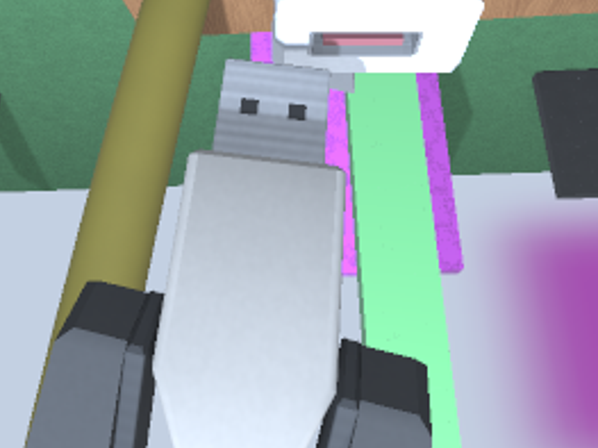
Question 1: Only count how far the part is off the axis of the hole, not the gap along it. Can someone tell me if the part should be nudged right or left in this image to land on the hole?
It should be nudged right.
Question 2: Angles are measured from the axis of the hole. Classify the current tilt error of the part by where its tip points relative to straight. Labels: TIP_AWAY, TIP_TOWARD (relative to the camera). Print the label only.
TIP_TOWARD
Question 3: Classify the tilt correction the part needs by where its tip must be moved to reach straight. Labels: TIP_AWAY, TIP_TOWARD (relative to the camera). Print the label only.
TIP_AWAY
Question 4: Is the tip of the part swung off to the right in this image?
Yes.
